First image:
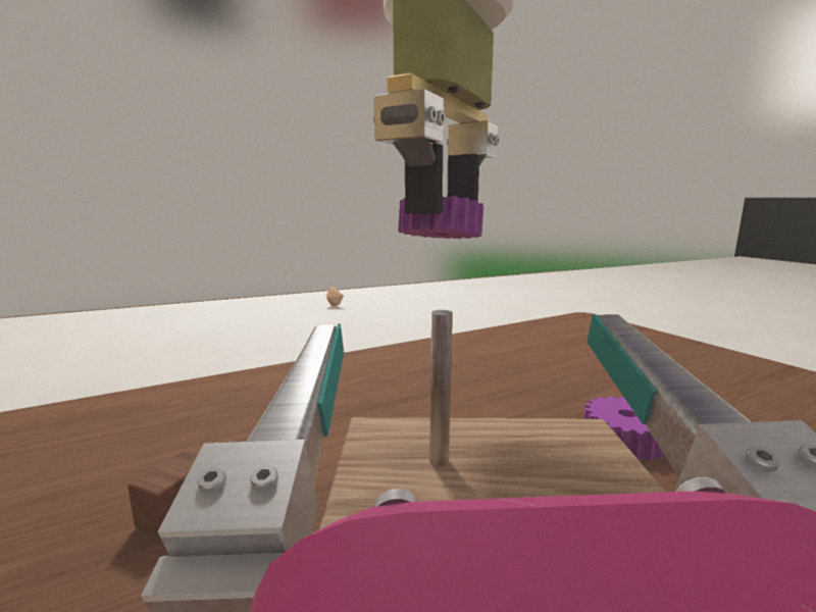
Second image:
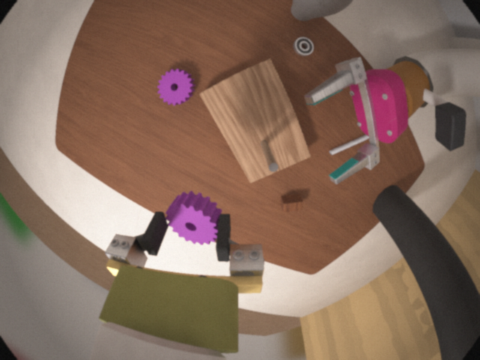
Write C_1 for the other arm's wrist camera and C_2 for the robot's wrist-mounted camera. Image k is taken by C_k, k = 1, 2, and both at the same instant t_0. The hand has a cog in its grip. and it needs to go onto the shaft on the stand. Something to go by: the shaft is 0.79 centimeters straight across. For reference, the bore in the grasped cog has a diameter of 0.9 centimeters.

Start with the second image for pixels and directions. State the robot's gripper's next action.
Swing the cog's tail end 11° right and 2° towards the camera, pivoting on its leading end. Move the cog 58 mm right and 30 mm towards the camera. Then guide it straight on.
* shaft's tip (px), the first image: (442, 312)
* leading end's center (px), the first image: (439, 234)
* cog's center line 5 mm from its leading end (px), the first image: (440, 224)
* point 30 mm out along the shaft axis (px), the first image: (443, 229)
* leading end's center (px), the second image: (198, 213)
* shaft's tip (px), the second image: (273, 167)
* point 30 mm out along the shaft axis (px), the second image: (281, 187)
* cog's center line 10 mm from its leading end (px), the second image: (193, 222)
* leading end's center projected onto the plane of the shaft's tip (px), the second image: (203, 195)
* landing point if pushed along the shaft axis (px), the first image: (438, 280)
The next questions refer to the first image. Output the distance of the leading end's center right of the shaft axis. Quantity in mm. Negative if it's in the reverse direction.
-2
